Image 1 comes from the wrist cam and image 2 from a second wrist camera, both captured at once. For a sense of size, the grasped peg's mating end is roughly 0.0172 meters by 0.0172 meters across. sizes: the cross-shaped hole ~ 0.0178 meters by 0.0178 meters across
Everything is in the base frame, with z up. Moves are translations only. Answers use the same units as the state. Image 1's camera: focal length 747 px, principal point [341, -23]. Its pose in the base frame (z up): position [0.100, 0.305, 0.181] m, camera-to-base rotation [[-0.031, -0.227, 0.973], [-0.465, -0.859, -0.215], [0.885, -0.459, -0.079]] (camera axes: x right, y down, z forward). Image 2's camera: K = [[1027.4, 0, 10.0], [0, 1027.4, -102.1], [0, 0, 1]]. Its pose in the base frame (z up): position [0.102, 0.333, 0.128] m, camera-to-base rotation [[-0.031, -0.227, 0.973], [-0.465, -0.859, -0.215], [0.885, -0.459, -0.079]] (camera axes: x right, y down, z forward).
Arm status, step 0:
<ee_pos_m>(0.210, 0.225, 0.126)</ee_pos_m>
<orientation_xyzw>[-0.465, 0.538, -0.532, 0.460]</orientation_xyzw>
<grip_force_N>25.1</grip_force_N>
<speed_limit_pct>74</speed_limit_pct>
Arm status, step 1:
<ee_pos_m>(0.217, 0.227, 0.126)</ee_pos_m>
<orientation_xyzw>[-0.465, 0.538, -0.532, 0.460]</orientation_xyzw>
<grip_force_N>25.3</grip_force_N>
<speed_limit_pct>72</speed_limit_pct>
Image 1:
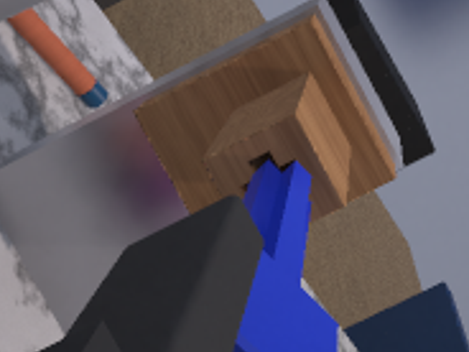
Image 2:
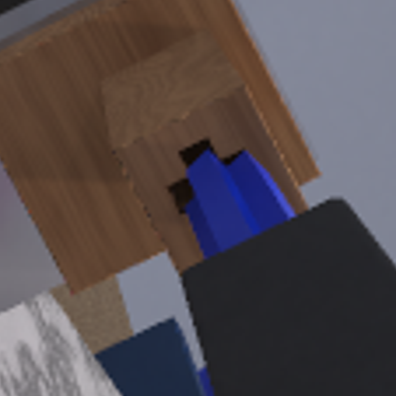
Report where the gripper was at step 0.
(0.210, 0.225, 0.126)

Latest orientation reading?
[-0.465, 0.538, -0.532, 0.460]

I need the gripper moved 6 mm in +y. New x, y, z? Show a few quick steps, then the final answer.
Now at (0.217, 0.227, 0.126)
Move by (0.000, 0.006, 0.000)
x: 0.217 + 0.000 = 0.217
y: 0.227 + 0.006 = 0.233
z: 0.126 + 0.000 = 0.126
So: (0.217, 0.233, 0.126)
